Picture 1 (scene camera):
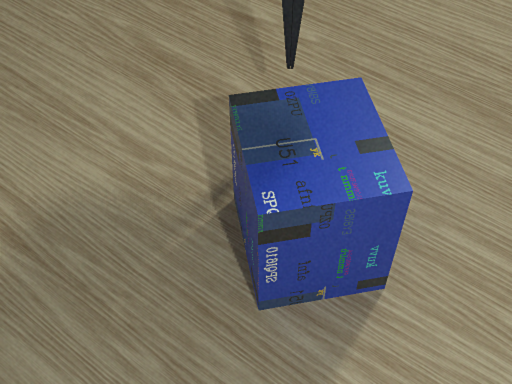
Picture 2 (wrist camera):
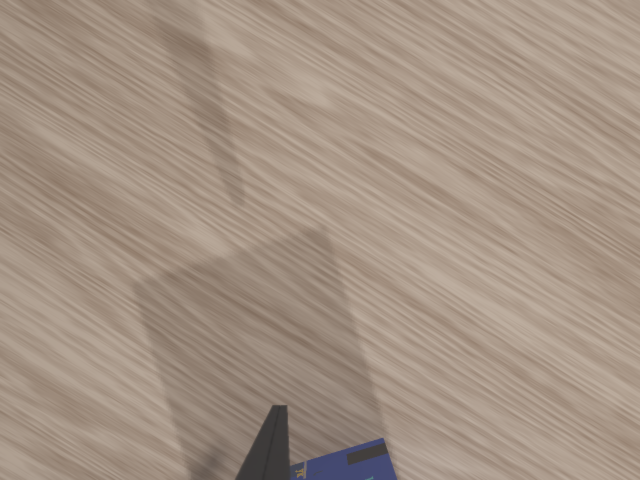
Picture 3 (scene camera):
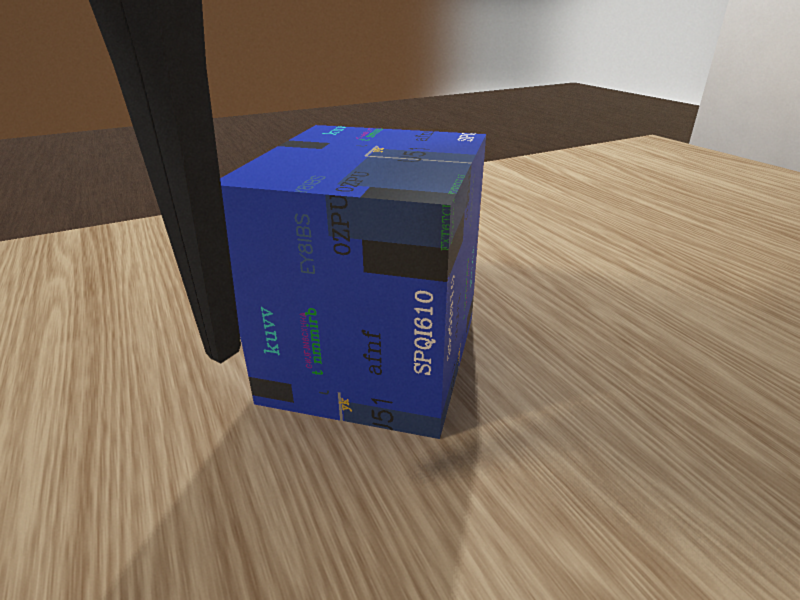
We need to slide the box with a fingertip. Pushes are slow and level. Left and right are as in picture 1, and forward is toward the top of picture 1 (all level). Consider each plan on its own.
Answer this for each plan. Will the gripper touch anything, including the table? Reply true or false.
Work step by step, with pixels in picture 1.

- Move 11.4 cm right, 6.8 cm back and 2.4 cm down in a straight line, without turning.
Path of the gripper's tip: (290, 66) to (495, 176)
Height above the table: 6.1 cm to 3.8 cm
Nothing is in the way.
Answer: false

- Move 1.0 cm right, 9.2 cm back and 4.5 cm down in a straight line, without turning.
Path of the gripper's tip: (290, 66) to (310, 233)
Height above the table: 6.1 cm to 1.7 cm
After 4.5 cm, a finger hits the box at (313, 83).
Answer: true
